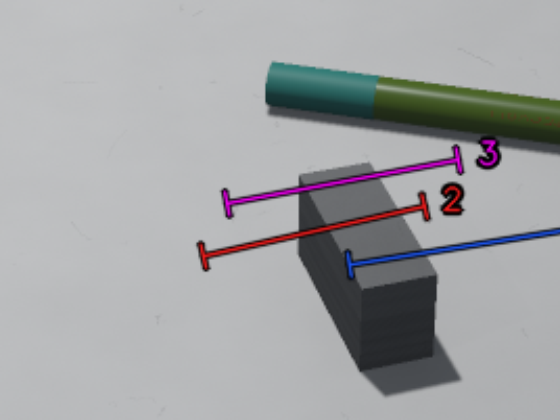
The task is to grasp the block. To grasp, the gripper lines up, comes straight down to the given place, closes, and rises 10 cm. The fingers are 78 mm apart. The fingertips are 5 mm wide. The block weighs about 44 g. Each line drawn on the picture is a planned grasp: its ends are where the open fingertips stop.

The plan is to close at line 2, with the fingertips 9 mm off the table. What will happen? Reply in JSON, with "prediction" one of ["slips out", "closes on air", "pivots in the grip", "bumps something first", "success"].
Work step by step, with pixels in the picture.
Open fingertips: (203, 256) and (424, 206)
Way in: clear.
The fingers overlap it by 23 mm from their tips.
Width at the pads: 24 mm
Once gripped, the pads press on it head-on.
Weight: about 44 g
Center of mass: (364, 264), 31 mm horizontally from the middle of where it's gripped
The pads can hold that.
Answer: {"prediction": "success"}
